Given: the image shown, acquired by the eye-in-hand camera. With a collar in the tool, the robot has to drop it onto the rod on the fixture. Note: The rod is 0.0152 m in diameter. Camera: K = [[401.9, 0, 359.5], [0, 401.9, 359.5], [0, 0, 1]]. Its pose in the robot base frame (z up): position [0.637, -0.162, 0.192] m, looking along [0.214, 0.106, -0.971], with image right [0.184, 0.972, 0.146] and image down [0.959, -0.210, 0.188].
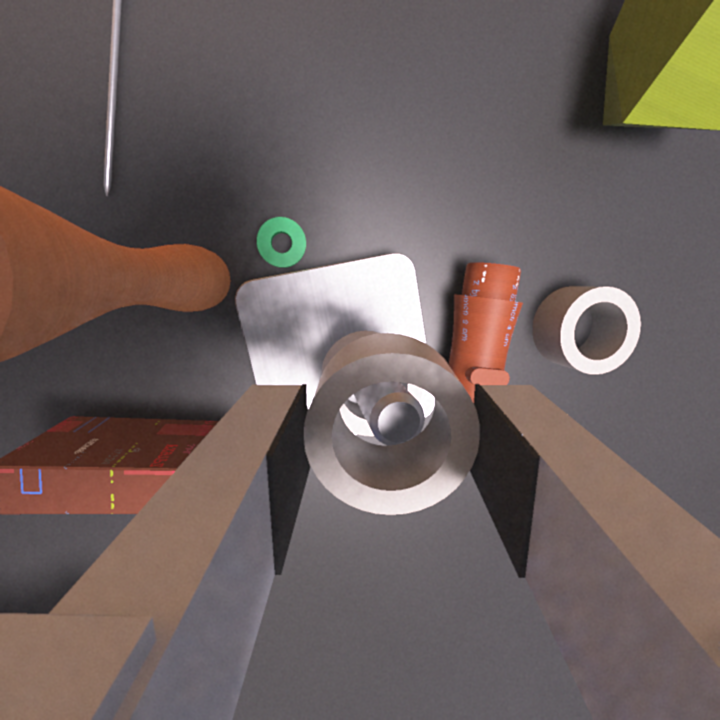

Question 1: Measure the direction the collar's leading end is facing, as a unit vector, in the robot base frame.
[-0.04, 0.18, -0.98]

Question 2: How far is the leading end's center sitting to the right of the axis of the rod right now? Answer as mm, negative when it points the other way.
-4.1

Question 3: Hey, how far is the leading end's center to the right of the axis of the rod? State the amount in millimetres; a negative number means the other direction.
-4.1

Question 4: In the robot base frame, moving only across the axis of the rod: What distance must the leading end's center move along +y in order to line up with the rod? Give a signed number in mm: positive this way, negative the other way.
2.8

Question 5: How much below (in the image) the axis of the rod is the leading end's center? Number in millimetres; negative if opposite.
-6.7

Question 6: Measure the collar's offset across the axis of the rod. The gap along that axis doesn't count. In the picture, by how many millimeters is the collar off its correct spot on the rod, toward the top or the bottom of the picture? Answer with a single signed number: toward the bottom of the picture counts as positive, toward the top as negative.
-6.7 mm

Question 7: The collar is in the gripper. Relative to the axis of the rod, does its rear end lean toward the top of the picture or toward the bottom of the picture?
down

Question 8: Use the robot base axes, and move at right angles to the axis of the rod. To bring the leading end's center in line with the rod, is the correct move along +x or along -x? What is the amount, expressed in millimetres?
7.4 mm +x

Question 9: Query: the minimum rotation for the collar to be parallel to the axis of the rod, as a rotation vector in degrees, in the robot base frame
[-10, -2, 0]
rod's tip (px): [399, 422]
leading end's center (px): [386, 401]
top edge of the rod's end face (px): [399, 401]
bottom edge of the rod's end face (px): [398, 442]
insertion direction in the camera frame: [-0.15, -0.19, 0.97]
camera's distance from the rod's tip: 10.7 cm
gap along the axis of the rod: 3.3 mm
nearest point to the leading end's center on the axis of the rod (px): [402, 426]
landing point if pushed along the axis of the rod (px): [384, 398]
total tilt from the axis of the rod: 10.5 degrees
